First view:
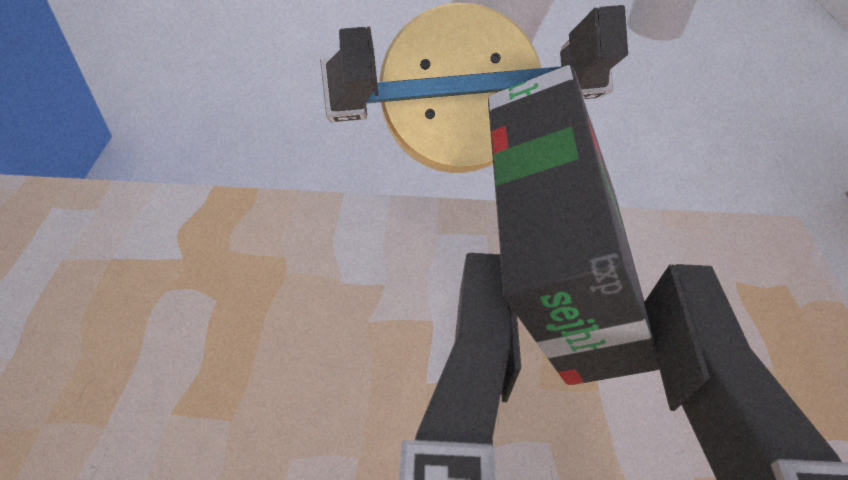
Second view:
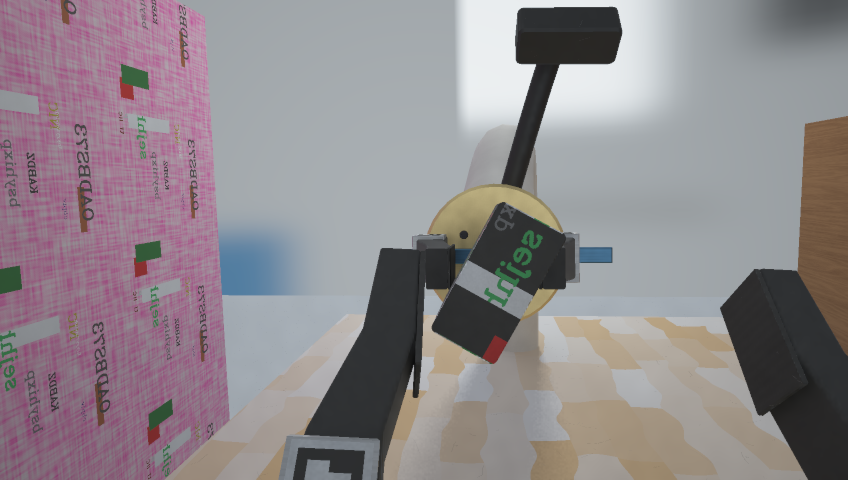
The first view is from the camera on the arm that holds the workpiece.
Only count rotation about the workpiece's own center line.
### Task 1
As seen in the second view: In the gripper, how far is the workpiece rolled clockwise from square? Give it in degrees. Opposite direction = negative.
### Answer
+29.5

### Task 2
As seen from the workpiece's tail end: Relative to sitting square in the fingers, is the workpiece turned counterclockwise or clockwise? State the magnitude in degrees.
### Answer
Counterclockwise, 29.5°

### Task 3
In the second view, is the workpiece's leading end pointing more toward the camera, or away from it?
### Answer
Toward
